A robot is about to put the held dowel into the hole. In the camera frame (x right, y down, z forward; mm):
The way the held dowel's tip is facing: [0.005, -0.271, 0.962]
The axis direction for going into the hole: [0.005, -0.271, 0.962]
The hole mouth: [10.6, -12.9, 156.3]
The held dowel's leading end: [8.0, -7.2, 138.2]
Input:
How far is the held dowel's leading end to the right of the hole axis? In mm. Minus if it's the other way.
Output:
-2
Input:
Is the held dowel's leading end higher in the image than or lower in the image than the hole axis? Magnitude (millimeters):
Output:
lower, 1 mm
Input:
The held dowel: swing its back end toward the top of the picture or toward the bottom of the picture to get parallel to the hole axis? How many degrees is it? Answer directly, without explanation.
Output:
0°
